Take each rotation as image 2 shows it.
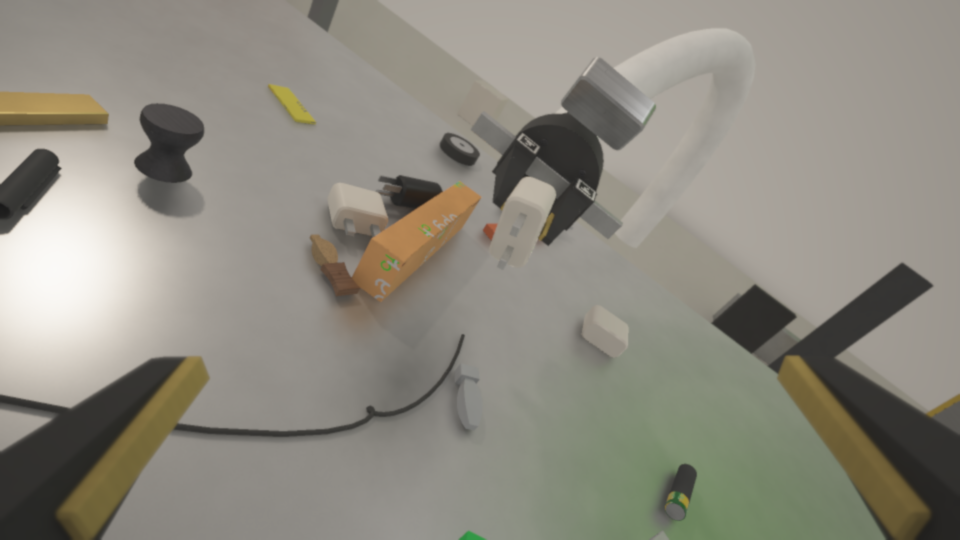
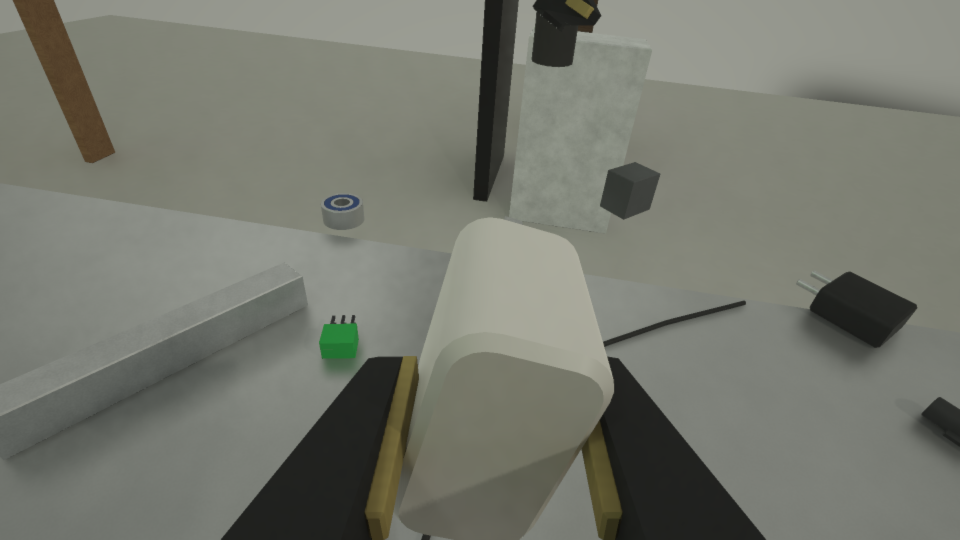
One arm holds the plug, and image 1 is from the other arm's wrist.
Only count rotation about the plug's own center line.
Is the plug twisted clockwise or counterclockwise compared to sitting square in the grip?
clockwise

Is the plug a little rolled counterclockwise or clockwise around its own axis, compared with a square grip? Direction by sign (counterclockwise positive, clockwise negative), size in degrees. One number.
-17
